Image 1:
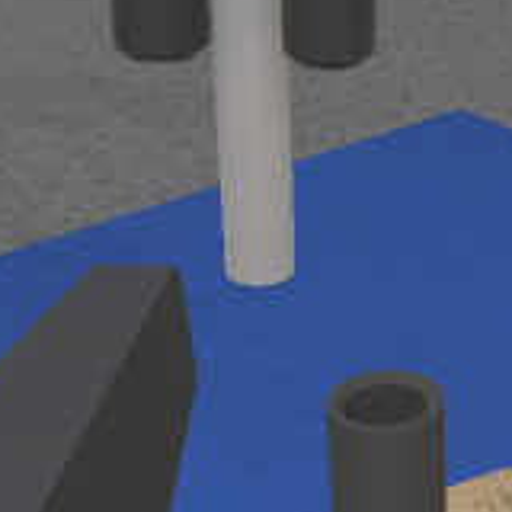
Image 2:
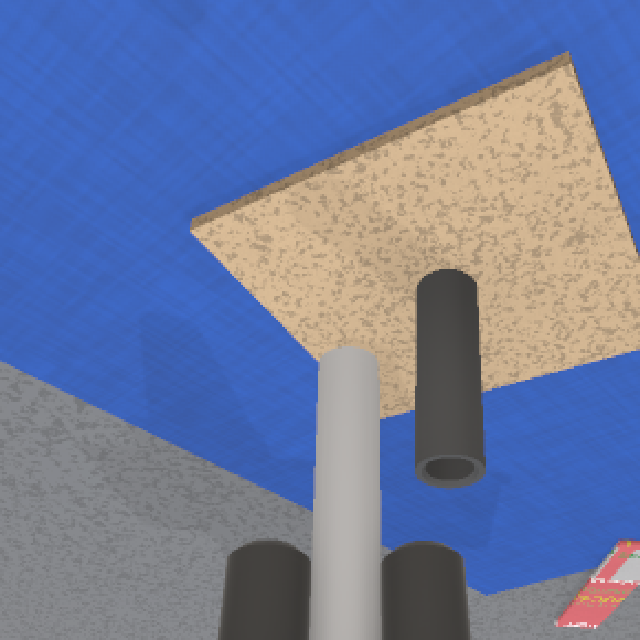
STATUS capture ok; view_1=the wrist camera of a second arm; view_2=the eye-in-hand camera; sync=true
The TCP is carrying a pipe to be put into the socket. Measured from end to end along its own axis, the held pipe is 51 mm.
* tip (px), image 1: (260, 269)
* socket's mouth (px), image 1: (384, 400)
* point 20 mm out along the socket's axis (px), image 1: (377, 255)
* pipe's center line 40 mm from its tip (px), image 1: (248, 7)
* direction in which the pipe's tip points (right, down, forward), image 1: [-0.05, 0.90, 0.43]
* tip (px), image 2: (348, 364)
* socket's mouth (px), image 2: (450, 471)
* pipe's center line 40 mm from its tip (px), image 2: (345, 594)
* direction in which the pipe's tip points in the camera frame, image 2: [-0.01, -0.88, 0.47]
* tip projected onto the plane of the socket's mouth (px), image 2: (348, 362)
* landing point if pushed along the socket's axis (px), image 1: (260, 271)
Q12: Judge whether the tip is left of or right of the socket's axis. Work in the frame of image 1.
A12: left
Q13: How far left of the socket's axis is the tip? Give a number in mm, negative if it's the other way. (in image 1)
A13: 15
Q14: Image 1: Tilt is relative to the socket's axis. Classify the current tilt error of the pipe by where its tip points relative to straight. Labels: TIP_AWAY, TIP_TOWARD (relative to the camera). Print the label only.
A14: TIP_AWAY
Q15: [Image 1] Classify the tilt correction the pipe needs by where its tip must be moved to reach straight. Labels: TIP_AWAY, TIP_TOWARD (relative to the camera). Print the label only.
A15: TIP_TOWARD
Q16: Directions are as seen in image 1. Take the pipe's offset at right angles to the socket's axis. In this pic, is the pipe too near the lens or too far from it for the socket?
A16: Too far
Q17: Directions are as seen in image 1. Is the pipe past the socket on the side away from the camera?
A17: Yes
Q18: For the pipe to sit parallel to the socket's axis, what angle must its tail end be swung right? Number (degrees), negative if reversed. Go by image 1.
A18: -2
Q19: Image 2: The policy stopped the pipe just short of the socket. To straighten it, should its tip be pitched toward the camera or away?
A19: Its tip should be pitched away from the camera.
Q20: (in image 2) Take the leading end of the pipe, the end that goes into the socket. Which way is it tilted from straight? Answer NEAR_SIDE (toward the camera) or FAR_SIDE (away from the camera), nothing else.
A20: NEAR_SIDE
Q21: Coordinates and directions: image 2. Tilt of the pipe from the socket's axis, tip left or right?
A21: left
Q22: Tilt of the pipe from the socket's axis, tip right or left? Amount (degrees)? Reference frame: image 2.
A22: left, 2 degrees
